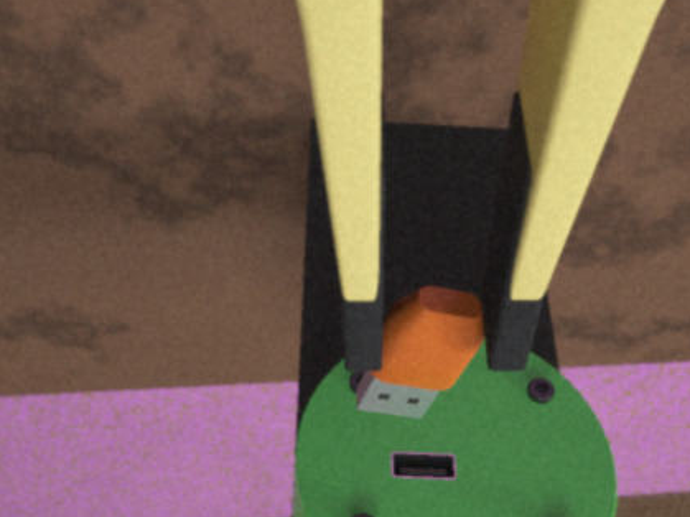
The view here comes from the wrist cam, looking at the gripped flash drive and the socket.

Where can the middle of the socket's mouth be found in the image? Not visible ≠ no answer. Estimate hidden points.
(423, 465)
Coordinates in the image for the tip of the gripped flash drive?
(388, 403)
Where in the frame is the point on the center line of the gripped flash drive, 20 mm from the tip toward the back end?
(425, 342)
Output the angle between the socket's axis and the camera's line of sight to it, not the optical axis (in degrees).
28
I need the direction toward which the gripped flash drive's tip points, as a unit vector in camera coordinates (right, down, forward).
[-0.25, 0.55, 0.80]
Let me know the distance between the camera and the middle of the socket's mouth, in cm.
18.3 cm
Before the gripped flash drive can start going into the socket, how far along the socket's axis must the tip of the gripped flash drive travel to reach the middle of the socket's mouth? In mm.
27.9 mm
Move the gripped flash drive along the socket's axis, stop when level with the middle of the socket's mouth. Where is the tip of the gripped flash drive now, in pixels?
(373, 473)
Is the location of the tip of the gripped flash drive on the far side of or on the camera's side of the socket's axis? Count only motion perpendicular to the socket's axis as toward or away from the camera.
Camera's side
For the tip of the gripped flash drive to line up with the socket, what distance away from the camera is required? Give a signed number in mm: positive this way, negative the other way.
4.7
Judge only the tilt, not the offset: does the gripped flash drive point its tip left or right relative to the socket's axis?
Left
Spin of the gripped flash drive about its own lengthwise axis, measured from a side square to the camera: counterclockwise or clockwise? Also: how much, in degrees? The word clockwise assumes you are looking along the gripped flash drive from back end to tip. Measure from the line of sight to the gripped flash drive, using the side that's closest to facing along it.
28° counterclockwise
